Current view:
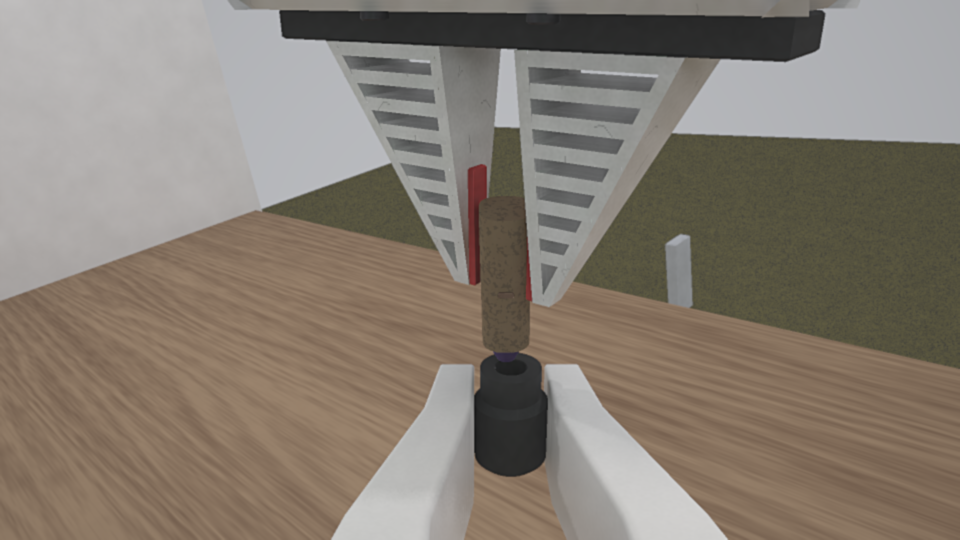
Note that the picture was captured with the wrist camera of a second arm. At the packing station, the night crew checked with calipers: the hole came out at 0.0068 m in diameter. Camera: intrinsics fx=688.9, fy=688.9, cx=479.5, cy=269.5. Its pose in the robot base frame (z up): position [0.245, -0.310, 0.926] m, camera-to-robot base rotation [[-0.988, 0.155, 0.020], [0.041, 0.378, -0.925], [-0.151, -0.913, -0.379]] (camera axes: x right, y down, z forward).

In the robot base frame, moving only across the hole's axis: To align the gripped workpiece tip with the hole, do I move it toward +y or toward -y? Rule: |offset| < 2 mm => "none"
+y
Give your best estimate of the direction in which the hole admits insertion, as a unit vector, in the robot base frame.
[0.14, 0.00, -0.99]
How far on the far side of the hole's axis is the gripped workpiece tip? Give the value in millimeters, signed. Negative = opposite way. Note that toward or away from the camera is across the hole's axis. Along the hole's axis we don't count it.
3.1
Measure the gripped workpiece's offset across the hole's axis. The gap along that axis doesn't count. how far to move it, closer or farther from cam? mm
closer, 3.1 mm
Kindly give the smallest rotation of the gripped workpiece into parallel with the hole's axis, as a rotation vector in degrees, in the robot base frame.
[6, -1, 1]
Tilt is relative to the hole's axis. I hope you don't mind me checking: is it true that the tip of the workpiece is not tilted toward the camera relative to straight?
Yes
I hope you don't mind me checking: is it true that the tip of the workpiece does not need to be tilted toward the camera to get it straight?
No
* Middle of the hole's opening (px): [510, 367]
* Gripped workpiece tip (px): [506, 356]
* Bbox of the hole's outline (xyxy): [495, 359, 526, 375]
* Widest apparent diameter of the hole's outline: 31 px
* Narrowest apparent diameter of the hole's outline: 16 px
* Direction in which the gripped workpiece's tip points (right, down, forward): [0.02, 0.88, 0.47]
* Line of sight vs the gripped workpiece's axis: 55°
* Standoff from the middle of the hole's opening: 0.8 mm
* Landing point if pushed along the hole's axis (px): [506, 359]
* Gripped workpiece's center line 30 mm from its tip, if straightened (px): [506, 227]
